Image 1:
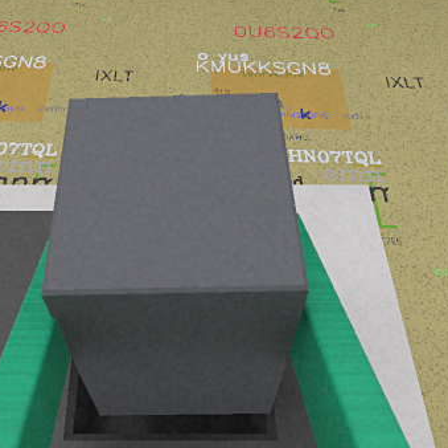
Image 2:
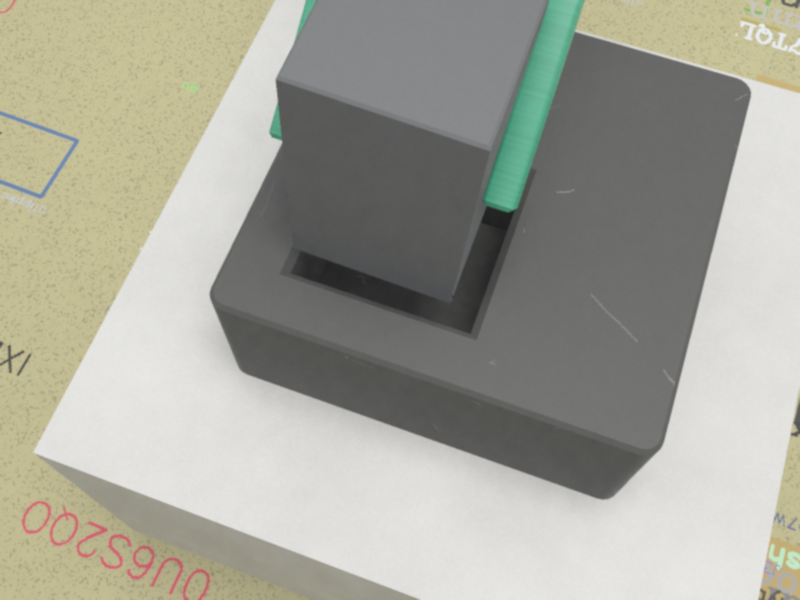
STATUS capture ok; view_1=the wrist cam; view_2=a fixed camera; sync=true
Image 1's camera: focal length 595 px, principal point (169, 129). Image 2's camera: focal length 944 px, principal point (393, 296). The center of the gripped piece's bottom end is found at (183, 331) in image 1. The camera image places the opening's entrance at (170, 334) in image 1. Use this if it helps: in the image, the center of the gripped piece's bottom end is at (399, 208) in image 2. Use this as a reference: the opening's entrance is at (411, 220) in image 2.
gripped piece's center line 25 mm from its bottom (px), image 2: (405, 157)
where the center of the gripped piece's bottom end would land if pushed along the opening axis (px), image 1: (183, 336)
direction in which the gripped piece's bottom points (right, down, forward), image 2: [-0.05, 0.40, 0.91]
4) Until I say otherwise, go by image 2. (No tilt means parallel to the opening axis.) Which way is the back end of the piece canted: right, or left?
It's canted right.
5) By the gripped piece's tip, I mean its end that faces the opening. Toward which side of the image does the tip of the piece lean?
Left
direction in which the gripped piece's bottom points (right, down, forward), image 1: [0.04, 0.64, 0.77]
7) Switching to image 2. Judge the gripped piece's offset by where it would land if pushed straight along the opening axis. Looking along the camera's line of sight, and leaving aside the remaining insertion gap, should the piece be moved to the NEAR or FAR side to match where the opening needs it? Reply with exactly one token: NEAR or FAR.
NEAR
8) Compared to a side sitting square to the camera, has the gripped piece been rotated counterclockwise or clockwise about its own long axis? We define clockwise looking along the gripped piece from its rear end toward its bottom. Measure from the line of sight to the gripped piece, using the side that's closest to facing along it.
clockwise
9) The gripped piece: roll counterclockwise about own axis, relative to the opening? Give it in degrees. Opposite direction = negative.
0.0
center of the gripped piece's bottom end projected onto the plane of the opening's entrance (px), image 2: (399, 214)
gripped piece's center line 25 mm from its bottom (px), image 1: (180, 292)
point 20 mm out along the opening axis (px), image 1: (170, 304)
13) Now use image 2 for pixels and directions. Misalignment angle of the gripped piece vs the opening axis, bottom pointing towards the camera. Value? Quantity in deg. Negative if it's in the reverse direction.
-0.7
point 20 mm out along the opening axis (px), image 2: (413, 181)
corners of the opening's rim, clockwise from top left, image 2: (357, 120), (527, 173), (471, 331), (289, 270)
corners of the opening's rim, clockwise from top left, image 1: (88, 254), (251, 254), (268, 432), (71, 432)
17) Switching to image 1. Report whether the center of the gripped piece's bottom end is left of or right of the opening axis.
right
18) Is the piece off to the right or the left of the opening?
It's off to the right.
